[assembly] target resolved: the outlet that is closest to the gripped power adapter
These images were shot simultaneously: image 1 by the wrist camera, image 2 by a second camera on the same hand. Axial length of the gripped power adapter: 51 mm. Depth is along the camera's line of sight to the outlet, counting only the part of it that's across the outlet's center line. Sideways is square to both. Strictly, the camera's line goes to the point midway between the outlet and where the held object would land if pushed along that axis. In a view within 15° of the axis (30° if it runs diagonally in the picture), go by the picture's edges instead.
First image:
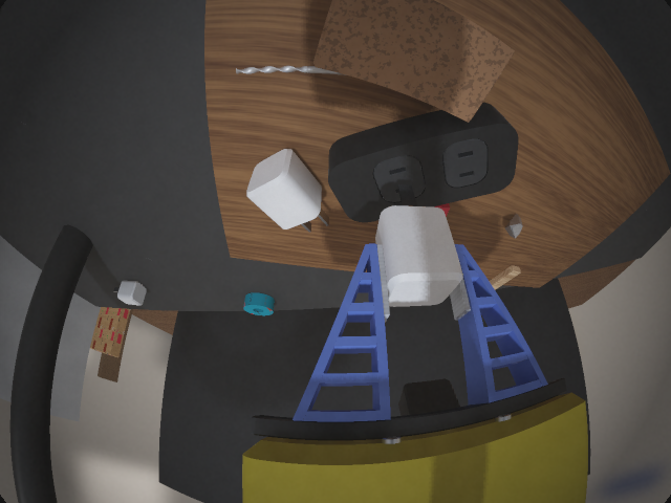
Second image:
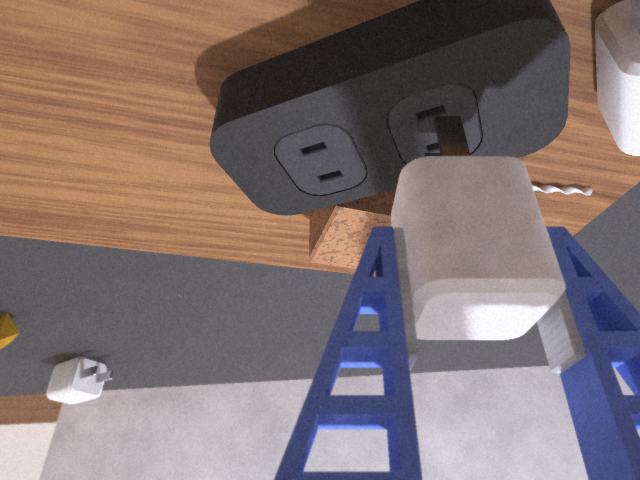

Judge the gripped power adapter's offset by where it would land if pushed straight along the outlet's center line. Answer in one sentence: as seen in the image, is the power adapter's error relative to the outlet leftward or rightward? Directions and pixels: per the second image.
Its error is rightward.
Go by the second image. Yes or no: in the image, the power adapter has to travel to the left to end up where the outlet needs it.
Yes
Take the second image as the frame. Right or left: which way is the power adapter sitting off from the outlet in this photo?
right
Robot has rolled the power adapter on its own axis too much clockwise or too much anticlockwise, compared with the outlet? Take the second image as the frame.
clockwise
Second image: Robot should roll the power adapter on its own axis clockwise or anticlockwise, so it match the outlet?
anticlockwise
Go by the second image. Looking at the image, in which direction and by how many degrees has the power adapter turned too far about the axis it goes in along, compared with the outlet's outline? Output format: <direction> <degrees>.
clockwise 23
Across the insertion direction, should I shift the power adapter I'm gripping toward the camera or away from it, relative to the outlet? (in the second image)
I should shift it away from the camera.
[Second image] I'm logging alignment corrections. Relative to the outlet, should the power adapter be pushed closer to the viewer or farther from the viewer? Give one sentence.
It should be pushed farther from the viewer.
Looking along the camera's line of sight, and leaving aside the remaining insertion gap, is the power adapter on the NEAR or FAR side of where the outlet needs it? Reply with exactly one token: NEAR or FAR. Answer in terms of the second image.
NEAR
